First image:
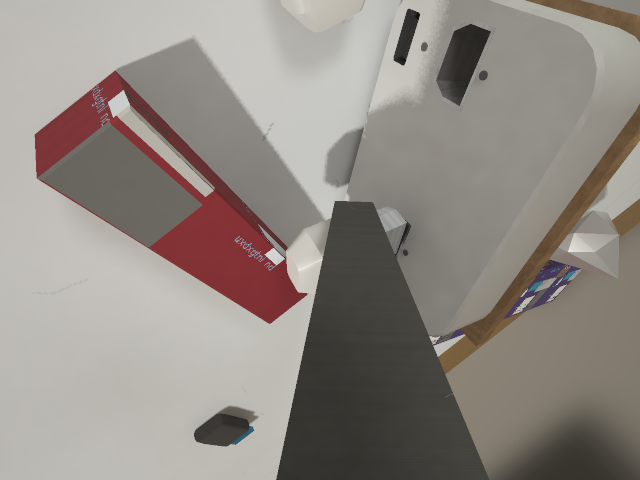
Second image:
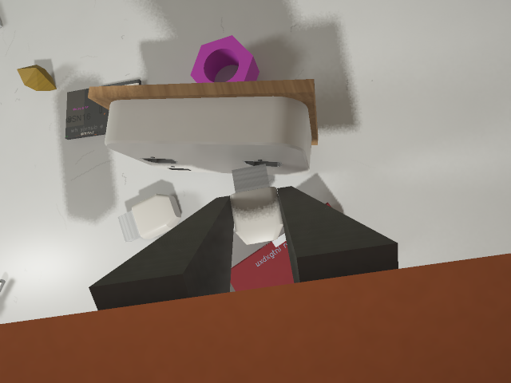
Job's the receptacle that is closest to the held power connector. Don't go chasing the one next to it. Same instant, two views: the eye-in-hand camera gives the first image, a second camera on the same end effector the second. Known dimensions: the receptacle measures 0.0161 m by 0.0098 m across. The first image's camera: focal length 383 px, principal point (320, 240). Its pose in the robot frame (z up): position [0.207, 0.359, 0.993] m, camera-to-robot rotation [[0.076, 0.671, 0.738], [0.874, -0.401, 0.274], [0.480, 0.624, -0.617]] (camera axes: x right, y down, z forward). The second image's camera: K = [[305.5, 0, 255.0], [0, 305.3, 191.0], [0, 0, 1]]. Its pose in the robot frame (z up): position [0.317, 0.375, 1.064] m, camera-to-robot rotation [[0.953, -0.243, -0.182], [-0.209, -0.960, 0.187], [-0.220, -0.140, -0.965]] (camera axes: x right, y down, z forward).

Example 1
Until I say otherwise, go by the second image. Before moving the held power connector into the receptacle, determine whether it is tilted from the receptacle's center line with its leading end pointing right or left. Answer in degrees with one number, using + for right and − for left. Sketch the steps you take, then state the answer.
Leading end at (249, 169)
30 mm back along its center line: (260, 234)
If it were straight, that would be at (244, 234)
The difference has a component of 16.5 px right
At about 2.25 px/mm, that's 16.5 / 2.25 = 7.3 mm
Its tail end leans asin(7.3 / 30) = 14° that way, so its leading end points left
Answer: -14
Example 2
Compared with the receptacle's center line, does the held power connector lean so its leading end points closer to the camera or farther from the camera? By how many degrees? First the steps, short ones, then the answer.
If it were straight, the held power connector would be seen about 79° from end-on
It's seen about 76° from end-on
Its tail end leans 79 - 76 = 3° closer to the camera, so its leading end points farther from the camera
Answer: Farther, 3°
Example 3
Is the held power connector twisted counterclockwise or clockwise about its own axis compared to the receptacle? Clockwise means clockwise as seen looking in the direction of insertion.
Clockwise
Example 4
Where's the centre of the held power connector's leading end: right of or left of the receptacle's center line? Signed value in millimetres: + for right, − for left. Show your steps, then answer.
Leading end at (249, 169), receptacle at (263, 163)
Gap along the axis ≈ 3.1 mm
Pushed straight in, it lands at (250, 162)
Its miss has a component of 13.5 px left
Scale that way ≈ 2.16 px/mm
Offset = 13.5 / 2.16 = 6.2 mm
Answer: -6.2
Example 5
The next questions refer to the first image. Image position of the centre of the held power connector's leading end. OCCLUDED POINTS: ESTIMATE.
(393, 227)
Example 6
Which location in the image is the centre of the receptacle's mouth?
(391, 236)
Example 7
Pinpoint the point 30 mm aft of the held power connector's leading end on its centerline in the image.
(304, 266)
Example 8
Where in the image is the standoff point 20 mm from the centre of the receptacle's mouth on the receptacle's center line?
(338, 249)
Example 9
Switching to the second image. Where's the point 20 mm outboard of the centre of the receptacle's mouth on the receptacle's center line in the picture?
(260, 206)
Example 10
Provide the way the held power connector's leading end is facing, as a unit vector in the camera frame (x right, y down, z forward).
[-0.17, -0.97, 0.18]
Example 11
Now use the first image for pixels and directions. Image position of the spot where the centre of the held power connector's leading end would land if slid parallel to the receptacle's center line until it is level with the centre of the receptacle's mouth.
(400, 226)
